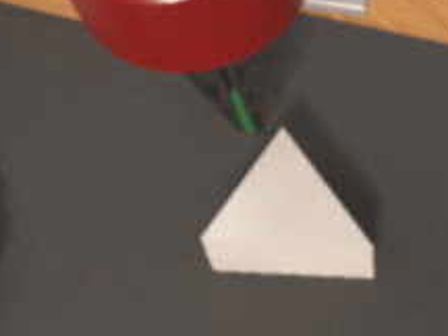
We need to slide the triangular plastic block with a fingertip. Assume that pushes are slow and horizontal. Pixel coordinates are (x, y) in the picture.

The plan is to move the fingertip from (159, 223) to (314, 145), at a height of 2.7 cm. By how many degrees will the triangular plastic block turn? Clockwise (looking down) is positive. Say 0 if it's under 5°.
24
